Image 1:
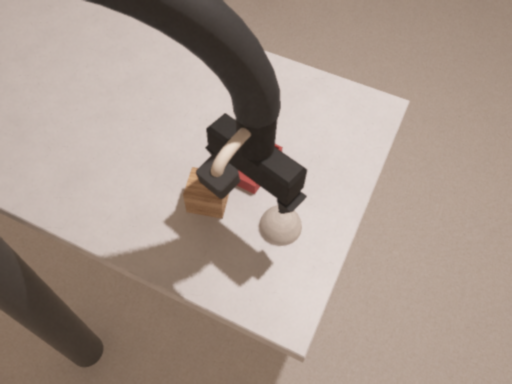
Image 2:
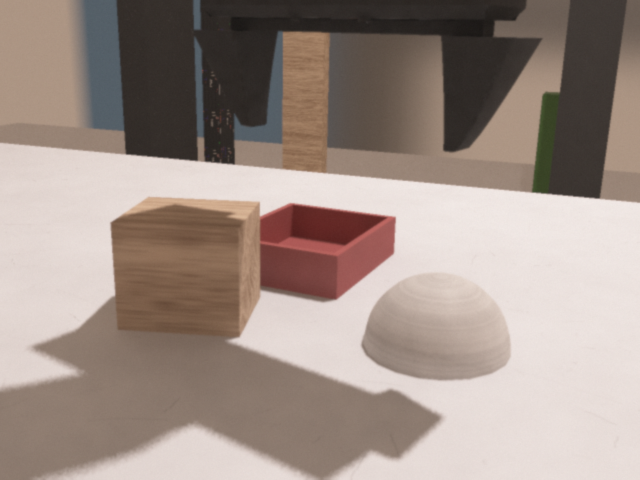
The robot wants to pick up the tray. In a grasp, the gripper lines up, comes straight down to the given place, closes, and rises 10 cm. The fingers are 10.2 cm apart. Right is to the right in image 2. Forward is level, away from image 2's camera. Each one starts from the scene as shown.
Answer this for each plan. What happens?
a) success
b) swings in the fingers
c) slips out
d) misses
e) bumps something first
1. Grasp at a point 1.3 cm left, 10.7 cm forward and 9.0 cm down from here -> a
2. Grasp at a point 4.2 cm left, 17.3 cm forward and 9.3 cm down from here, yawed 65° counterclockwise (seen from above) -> c
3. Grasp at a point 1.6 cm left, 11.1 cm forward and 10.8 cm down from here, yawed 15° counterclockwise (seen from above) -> e
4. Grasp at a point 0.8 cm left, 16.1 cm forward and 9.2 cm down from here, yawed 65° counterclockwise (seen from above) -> e
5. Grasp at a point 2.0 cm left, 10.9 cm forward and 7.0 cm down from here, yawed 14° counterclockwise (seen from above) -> d
